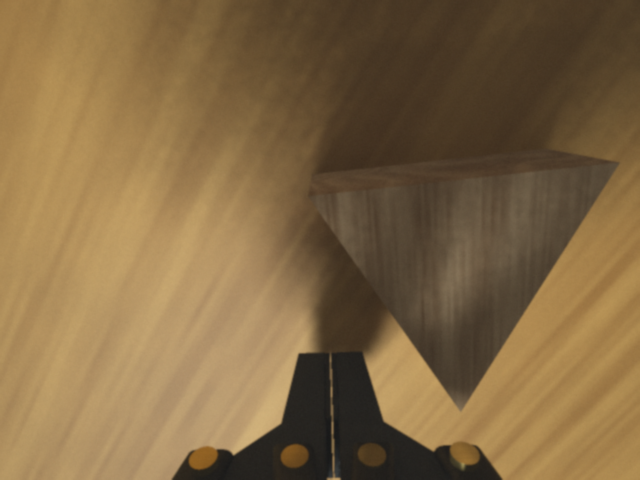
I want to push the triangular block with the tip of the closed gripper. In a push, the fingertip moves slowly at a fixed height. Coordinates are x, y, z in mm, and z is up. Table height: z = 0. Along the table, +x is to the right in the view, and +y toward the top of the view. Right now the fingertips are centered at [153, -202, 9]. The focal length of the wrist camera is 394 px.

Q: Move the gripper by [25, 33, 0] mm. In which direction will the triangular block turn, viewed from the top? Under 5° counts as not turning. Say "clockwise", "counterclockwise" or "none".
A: counterclockwise

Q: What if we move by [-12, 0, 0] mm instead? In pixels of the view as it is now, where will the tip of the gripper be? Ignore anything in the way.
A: [285, 378]
